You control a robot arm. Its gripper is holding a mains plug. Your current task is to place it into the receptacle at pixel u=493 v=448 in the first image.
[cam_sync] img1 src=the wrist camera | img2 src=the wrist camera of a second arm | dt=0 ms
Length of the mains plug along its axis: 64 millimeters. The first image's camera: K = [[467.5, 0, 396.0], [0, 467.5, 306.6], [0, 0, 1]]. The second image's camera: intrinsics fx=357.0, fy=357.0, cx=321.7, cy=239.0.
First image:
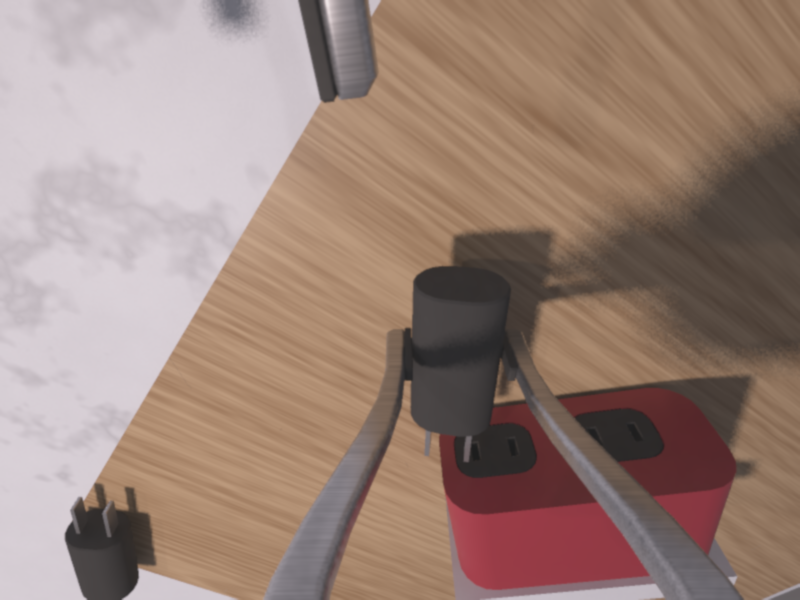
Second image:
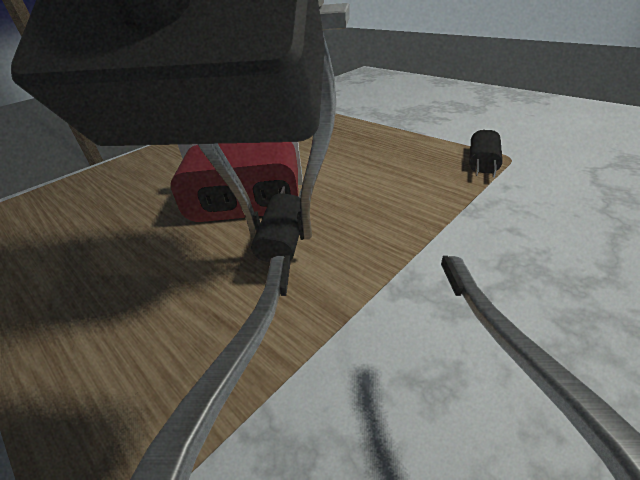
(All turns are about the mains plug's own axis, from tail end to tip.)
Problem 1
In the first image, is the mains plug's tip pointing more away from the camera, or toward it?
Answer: away

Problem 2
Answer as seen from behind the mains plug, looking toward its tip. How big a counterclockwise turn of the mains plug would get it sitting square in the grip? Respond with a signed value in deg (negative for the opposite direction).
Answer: 10.2

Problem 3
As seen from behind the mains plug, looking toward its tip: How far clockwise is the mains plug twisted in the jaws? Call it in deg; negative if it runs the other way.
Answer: 10.2

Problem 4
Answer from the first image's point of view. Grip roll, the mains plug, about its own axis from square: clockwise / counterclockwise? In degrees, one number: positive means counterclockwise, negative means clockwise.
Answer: -10.2
